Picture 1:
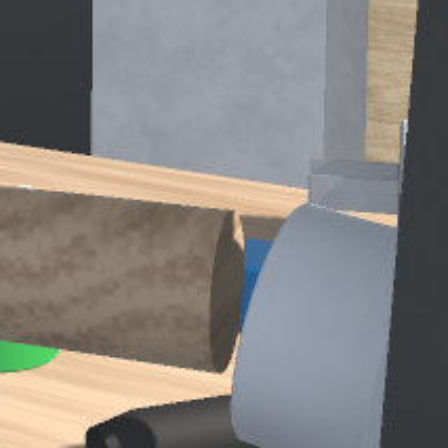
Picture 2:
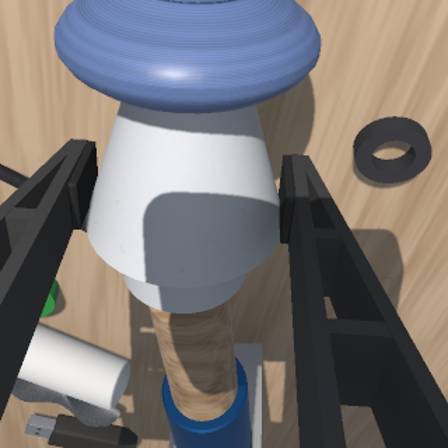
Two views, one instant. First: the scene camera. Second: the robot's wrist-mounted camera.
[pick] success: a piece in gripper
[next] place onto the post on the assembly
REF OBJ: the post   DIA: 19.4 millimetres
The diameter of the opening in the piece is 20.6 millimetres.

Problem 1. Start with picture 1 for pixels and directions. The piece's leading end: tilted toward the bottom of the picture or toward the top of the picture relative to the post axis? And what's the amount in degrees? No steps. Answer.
10° up
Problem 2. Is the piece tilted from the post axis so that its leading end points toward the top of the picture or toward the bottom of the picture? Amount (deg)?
10° up
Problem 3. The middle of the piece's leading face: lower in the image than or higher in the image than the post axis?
lower
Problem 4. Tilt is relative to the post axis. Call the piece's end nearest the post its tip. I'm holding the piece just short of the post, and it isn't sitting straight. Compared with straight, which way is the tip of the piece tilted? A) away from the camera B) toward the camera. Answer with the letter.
A
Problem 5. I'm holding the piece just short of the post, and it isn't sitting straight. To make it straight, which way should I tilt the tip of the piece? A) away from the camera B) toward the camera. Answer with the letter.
B
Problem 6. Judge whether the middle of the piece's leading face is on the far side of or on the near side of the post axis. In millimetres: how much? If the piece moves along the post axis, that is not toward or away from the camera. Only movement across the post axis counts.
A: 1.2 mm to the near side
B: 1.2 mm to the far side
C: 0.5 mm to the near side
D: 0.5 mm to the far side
B
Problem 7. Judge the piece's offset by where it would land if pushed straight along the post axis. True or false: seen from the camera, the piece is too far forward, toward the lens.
False
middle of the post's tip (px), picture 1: [227, 291]
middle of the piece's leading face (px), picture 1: [274, 321]
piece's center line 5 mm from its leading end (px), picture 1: [317, 334]
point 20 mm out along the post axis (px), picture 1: [409, 315]
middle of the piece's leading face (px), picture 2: [185, 264]
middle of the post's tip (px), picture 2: [187, 288]
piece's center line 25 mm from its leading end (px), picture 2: [187, 178]
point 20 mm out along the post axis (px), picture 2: [177, 234]
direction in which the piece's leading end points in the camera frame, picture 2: [-0.06, 0.86, 0.50]
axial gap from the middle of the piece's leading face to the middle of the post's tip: 5.3 mm
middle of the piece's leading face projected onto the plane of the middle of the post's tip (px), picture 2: [187, 277]
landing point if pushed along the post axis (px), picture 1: [227, 314]
